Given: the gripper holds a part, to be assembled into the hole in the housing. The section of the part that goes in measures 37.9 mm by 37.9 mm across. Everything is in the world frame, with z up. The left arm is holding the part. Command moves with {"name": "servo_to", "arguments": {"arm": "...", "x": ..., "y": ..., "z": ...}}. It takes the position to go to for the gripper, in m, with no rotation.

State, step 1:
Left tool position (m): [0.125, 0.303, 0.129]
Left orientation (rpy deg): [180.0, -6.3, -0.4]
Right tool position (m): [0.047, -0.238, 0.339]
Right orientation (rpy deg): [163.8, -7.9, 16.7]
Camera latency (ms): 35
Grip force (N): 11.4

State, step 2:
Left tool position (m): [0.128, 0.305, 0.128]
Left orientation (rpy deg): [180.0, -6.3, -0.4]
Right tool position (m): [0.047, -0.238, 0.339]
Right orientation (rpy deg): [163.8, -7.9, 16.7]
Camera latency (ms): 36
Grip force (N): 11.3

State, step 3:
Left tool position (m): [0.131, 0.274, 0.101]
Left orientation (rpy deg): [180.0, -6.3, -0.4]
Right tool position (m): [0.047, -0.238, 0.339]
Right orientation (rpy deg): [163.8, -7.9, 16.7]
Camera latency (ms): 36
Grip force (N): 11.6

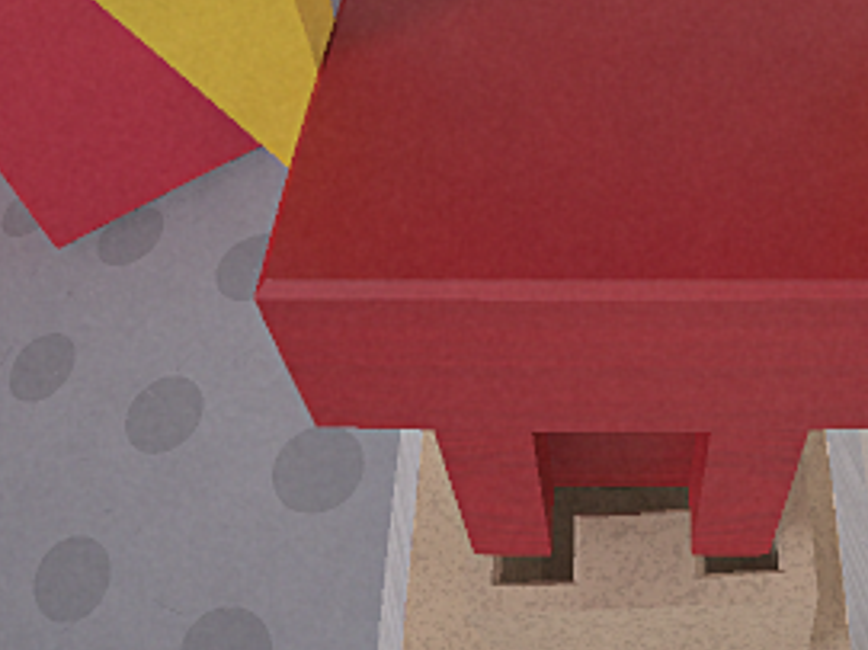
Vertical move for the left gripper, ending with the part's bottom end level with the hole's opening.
{"name": "servo_to", "arguments": {"arm": "left", "x": 0.131, "y": 0.274, "z": 0.093}}
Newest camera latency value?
36 ms
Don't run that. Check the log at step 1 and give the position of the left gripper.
[0.125, 0.303, 0.129]
